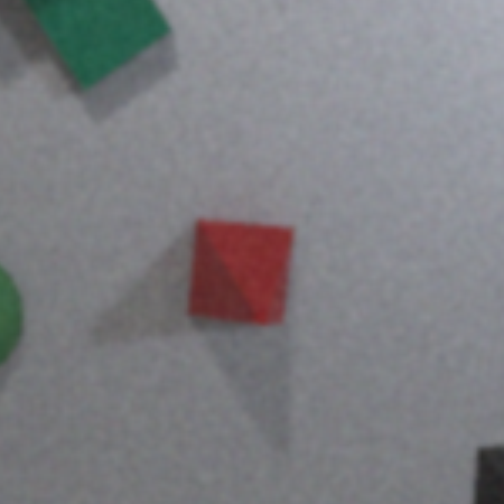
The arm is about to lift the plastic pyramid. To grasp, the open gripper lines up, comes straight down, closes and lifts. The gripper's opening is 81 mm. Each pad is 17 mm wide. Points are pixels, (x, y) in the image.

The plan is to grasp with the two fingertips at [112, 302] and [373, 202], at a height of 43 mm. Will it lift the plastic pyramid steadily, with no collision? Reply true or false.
false
